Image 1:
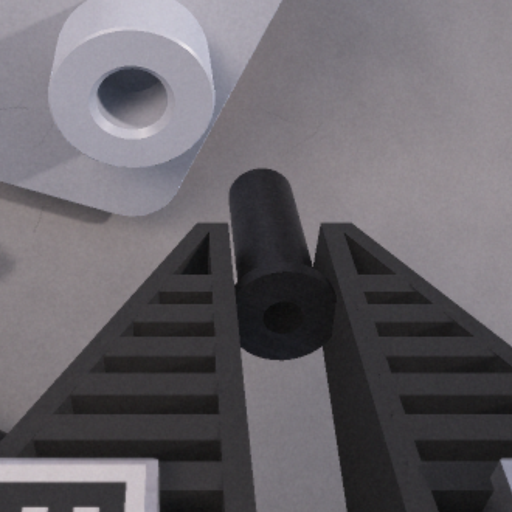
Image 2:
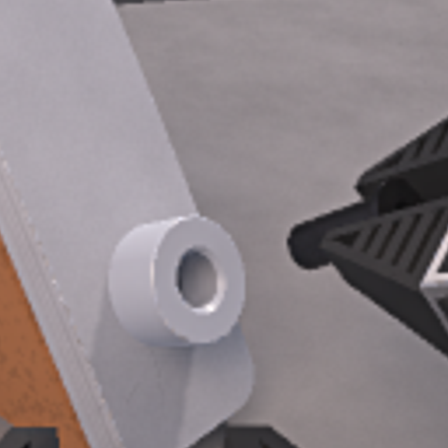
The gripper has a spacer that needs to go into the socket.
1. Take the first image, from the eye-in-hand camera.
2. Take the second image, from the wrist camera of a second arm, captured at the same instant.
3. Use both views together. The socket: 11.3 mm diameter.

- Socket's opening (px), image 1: (132, 103)
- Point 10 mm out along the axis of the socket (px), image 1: (131, 141)
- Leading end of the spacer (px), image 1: (260, 196)

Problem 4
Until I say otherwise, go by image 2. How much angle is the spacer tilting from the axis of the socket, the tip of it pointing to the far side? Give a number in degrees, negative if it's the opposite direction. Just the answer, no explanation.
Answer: 9

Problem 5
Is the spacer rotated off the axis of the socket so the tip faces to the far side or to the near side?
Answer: Far side
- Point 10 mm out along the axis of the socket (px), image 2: (236, 275)
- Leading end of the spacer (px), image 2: (306, 246)
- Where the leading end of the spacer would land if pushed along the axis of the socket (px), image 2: (274, 251)

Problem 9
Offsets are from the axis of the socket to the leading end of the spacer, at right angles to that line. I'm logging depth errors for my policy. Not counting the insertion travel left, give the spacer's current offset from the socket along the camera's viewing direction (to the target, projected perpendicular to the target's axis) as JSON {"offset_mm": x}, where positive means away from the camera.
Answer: {"offset_mm": 22.7}

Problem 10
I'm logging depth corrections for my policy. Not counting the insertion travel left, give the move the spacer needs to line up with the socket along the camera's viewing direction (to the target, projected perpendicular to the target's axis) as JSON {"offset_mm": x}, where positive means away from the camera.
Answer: {"offset_mm": -22.7}
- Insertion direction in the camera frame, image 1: [-0.04, -0.65, 0.76]
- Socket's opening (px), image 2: (201, 279)
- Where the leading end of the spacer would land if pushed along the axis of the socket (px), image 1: (253, 160)
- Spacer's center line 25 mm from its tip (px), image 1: (278, 293)

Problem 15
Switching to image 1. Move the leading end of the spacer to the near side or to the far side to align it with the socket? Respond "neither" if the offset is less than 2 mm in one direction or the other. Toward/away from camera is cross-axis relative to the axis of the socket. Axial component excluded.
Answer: Near side

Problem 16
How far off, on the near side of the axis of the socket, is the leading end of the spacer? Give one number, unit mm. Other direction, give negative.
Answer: -13.5

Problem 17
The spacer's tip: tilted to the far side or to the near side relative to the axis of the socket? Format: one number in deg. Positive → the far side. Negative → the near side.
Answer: 11

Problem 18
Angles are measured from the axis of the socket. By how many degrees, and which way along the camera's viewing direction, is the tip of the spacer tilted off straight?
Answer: 11° away from the camera
